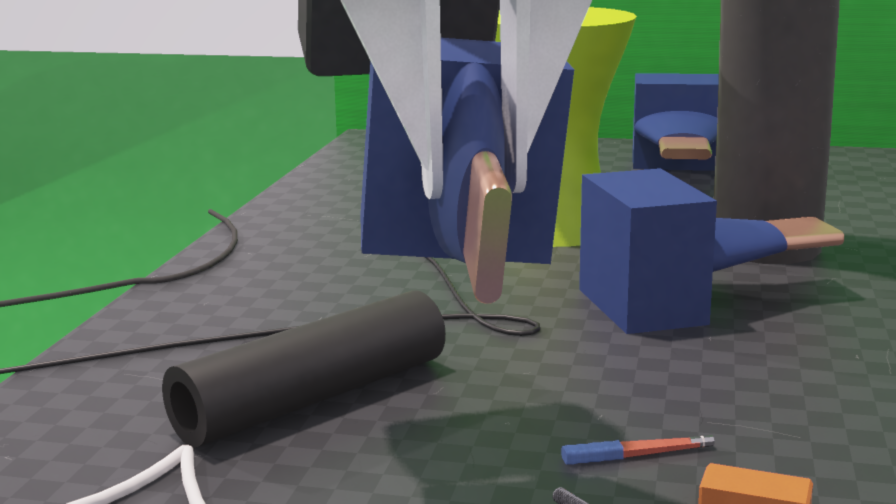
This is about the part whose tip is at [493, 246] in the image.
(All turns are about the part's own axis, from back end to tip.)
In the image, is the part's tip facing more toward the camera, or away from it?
Toward
